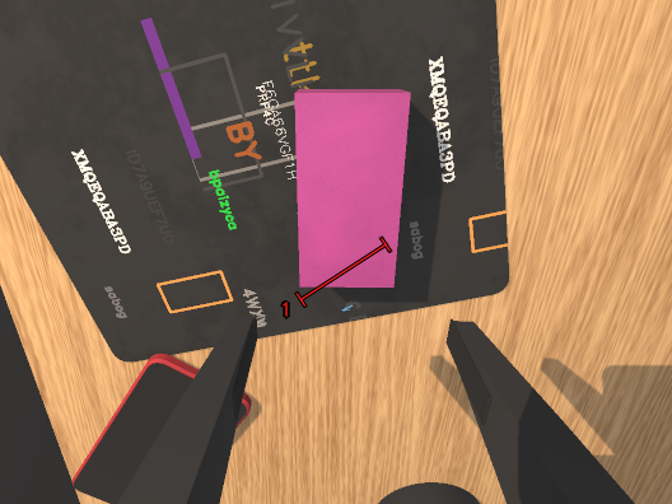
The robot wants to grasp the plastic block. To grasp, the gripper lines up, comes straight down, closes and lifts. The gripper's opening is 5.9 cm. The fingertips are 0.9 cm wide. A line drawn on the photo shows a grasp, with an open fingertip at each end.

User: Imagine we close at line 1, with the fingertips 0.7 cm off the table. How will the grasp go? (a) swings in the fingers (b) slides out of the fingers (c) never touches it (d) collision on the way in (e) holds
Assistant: d
